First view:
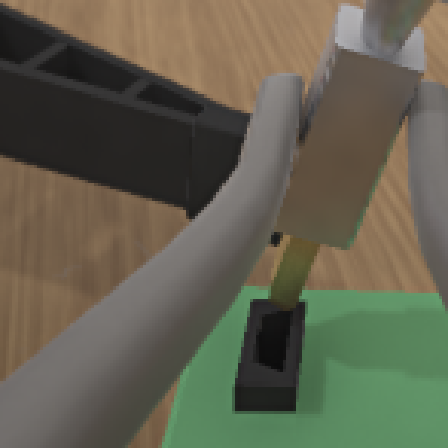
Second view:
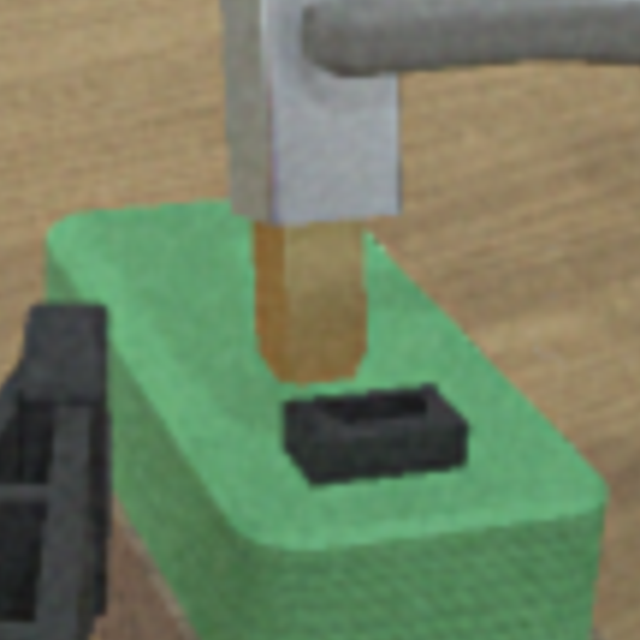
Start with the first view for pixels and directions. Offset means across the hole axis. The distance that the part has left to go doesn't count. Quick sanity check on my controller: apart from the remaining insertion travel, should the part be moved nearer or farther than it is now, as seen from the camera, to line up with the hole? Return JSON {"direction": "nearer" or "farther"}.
{"direction": "nearer"}
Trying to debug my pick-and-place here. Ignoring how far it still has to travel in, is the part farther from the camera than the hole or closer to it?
Farther
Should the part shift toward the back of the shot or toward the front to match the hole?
Toward the front
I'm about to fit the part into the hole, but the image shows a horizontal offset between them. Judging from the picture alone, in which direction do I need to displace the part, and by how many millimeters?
Left, 0.7 mm.
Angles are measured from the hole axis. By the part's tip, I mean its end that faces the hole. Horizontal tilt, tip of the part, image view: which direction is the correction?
Right
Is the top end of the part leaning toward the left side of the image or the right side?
Right side
